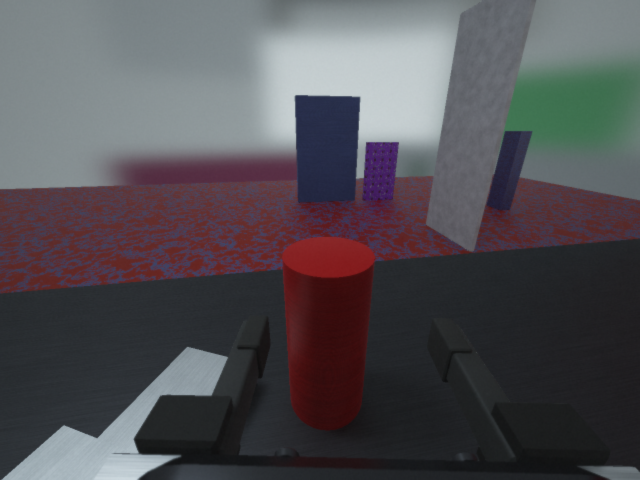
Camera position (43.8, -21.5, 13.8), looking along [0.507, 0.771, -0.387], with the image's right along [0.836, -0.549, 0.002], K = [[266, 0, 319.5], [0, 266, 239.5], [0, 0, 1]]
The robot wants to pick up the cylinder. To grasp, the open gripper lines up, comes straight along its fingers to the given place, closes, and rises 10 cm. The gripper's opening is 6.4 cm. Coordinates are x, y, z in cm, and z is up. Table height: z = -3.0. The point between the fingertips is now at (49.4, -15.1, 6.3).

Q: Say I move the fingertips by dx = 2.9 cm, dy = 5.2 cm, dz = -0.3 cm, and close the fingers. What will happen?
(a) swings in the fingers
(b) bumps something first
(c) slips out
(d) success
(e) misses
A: d
